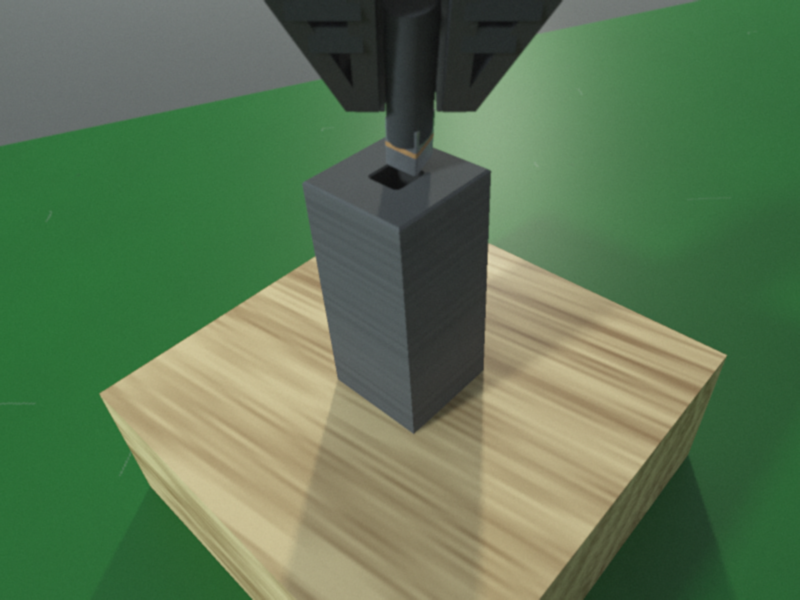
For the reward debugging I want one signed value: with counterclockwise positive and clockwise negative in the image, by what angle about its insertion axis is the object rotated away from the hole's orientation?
11.9°
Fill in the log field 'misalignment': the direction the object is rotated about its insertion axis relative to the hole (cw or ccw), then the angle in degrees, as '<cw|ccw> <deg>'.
ccw 11.9
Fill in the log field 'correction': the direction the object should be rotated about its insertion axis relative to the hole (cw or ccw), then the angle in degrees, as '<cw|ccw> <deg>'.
cw 11.9
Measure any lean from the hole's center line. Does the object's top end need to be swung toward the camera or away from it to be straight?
The top end needs to be swung away from the camera.
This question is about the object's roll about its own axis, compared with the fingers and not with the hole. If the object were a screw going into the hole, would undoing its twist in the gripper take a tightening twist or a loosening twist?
It would take a loosening twist of 30.9 degrees.
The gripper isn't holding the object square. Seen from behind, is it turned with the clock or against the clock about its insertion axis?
It's turned with the clock.
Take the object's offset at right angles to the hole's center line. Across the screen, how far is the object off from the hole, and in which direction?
2.1 mm to the right
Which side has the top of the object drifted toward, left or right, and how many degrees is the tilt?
Right, 2.6°
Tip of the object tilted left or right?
Left
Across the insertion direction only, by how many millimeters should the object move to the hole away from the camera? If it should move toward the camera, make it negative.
-2.2 mm
